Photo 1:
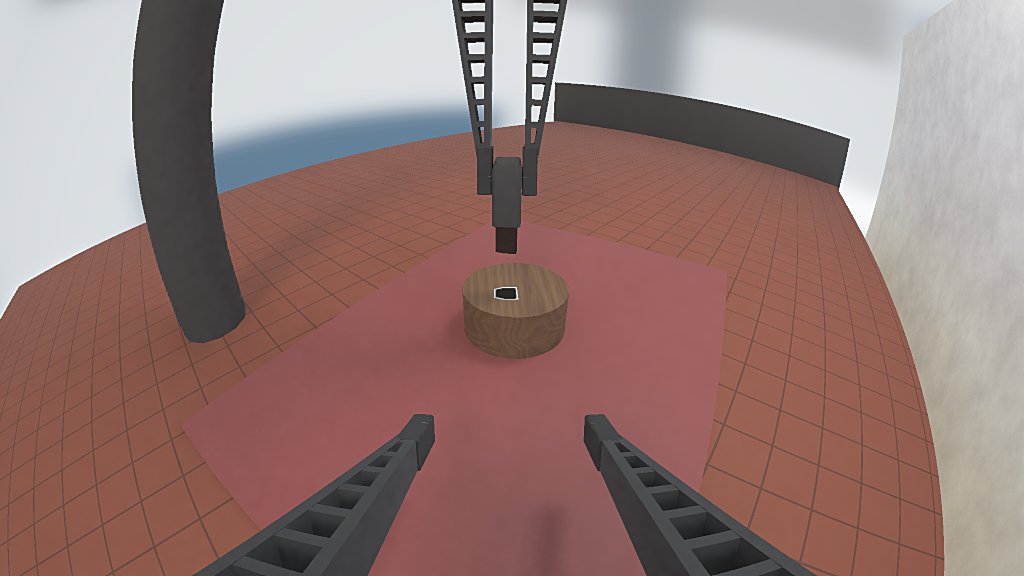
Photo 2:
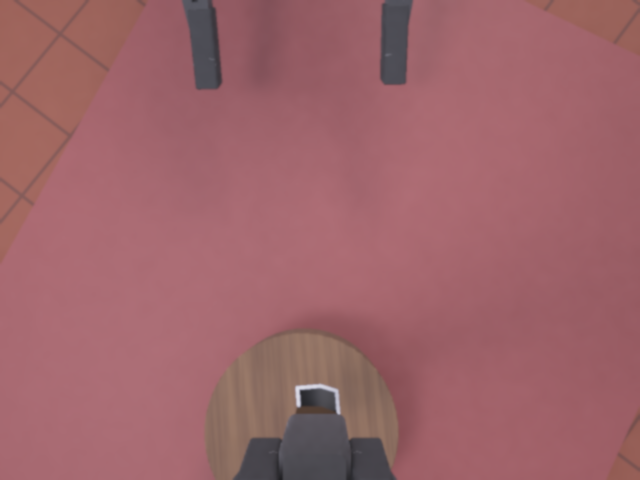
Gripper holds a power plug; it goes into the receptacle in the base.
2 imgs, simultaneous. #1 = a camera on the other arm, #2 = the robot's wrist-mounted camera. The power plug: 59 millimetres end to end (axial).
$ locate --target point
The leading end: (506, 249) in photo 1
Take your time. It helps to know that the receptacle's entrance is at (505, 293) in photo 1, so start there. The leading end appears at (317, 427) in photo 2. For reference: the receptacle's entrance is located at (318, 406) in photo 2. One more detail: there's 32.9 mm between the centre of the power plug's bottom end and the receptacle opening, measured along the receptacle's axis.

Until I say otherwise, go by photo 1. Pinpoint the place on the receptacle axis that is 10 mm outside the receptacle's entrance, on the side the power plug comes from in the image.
(506, 280)
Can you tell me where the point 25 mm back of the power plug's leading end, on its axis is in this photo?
(506, 212)
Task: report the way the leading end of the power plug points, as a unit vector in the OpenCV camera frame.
[-0.02, 0.86, 0.51]
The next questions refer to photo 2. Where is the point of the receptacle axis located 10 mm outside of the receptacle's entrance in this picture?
(318, 411)
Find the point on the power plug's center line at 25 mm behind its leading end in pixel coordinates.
(316, 446)
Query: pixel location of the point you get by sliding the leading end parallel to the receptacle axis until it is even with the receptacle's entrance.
(318, 408)
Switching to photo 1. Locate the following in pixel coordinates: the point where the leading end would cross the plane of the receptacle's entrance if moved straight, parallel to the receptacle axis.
(505, 292)
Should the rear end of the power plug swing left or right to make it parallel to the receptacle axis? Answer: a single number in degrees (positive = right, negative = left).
0
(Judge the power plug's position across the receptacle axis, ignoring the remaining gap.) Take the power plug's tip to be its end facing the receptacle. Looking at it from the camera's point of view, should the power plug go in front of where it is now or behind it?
front
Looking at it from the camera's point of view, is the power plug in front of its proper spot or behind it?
behind
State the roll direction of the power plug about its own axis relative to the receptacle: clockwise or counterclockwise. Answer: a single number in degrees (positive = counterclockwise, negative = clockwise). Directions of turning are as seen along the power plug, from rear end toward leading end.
-5
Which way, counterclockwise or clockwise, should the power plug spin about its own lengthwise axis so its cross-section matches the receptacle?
Counterclockwise
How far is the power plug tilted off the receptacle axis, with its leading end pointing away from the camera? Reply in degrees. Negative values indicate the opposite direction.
0
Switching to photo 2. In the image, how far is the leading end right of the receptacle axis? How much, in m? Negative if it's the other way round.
0.0000
